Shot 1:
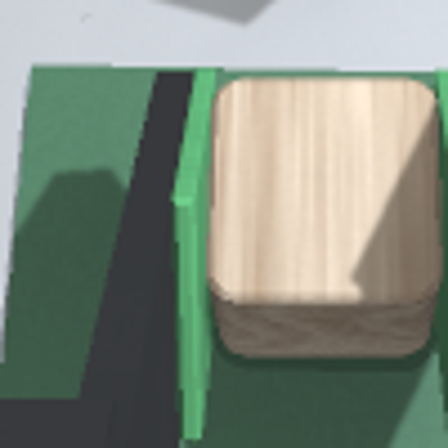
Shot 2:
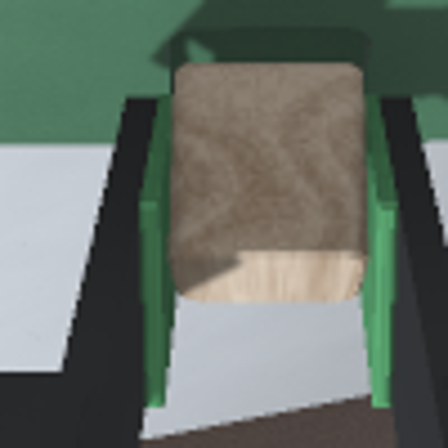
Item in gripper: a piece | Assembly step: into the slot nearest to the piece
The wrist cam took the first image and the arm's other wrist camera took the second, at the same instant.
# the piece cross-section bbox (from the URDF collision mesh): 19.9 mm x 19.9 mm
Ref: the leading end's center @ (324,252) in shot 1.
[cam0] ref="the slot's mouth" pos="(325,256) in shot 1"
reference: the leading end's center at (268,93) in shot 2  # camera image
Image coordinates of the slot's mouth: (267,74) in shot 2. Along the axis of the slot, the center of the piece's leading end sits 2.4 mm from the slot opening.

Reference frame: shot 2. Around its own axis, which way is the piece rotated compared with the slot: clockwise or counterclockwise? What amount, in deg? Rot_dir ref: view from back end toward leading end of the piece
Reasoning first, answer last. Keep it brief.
Across its leading end, its midline runs from (183,93) to (354,93)
Matched to the slot, that would run from (183,93) to (354,94)
So it's rolled about 2° counterclockwise
Final answer: counterclockwise, 2°

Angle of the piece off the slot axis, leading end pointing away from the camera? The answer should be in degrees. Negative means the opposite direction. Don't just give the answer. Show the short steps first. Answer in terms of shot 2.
Leading end at (268,93)
20 mm back along its center line: (268,275)
If it were straight, that would be at (273,270)
The difference has a component of 5.5 px away from the camera
At about 3.18 px/mm, that's 5.5 / 3.18 = 1.7 mm
Its back end leans asin(1.7 / 20) = 5° that way, so its leading end points toward the camera
Final answer: -5

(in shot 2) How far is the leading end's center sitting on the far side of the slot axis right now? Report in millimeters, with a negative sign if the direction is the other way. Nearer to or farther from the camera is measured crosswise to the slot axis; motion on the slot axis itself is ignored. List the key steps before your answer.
Leading end at (268,93), slot at (267,74)
Gap along the axis ≈ 2.4 mm
Pushed straight in, it lands at (268,73)
Its miss has a component of 0.4 px toward the camera
Scale that way ≈ 4.04 px/mm
Offset = 0.4 / 4.04 = 0.1 mm
Final answer: -0.1
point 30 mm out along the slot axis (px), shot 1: (317,185)
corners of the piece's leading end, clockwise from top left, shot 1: (229,159), (419,159), (424,351), (224,351)
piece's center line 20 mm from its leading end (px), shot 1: (324,187)
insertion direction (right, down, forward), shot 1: [0.02, 0.39, 0.92]
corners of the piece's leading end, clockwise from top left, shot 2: (178,61), (359,61), (349,122), (187,122)
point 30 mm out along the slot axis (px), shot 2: (274,344)
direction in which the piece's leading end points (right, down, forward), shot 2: [0.00, -0.90, 0.44]
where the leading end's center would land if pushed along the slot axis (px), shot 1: (325,257)
